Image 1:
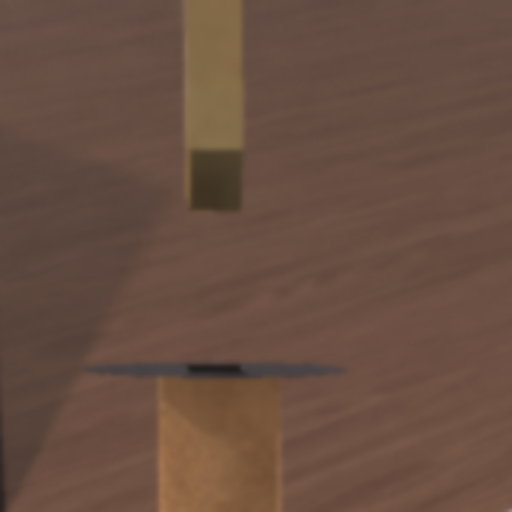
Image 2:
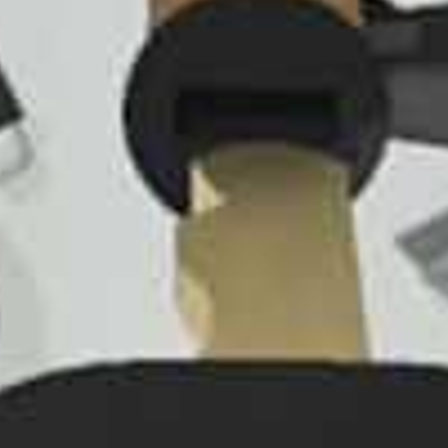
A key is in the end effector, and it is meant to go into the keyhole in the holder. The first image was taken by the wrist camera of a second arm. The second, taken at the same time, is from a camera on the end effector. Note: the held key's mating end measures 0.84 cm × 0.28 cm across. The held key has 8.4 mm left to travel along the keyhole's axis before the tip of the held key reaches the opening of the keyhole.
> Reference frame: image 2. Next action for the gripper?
It's lined up and straight, so slide it straight in.

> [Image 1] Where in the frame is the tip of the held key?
(213, 211)

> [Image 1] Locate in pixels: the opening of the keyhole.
(215, 369)

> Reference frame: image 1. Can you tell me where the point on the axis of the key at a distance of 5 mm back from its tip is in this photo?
(212, 114)

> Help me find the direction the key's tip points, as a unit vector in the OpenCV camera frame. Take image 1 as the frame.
[0.00, 0.98, 0.21]

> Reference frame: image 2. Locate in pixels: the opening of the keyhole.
(257, 115)

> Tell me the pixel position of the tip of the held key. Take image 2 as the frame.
(259, 168)

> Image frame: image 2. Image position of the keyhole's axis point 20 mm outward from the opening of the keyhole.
(264, 250)

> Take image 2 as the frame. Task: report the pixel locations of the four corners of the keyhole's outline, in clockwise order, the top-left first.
(175, 86), (339, 89), (337, 143), (174, 141)

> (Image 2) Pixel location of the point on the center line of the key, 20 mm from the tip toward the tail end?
(268, 320)

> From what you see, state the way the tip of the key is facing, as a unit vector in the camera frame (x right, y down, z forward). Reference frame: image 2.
[-0.08, -0.38, 0.92]

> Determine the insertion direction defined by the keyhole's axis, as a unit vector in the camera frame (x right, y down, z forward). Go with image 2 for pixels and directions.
[-0.08, -0.38, 0.92]

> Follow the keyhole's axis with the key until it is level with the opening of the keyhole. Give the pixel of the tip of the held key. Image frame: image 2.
(256, 115)

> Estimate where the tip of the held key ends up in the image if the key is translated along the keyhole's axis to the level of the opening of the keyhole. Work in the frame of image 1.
(215, 369)
